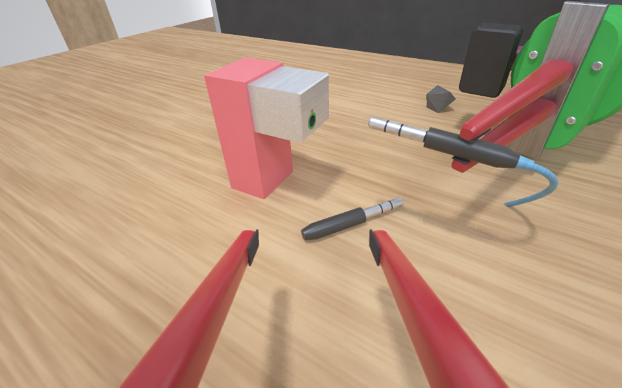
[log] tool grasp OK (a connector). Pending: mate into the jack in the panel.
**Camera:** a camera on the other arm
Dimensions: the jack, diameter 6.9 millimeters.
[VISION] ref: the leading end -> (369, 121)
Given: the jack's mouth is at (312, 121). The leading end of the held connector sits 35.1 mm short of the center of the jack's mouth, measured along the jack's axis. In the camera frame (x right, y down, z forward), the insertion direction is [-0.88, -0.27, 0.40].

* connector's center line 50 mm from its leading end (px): (469, 148)
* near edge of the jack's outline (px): (309, 120)
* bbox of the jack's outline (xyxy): [309, 115, 315, 126]
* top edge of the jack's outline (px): (313, 115)
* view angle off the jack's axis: 63 degrees
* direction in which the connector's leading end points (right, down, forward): [-0.88, -0.33, 0.35]
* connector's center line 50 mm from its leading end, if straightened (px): (471, 141)
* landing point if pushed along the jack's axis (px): (311, 110)
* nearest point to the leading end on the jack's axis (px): (369, 133)

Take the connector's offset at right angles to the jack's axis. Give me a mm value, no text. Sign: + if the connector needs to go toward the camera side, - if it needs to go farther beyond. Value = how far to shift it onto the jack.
-3.7

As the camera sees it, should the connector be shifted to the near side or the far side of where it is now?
the far side

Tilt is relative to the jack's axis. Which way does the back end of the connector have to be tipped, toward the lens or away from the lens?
Toward the lens

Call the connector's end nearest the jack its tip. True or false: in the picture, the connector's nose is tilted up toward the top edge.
True

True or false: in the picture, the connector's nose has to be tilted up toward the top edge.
False
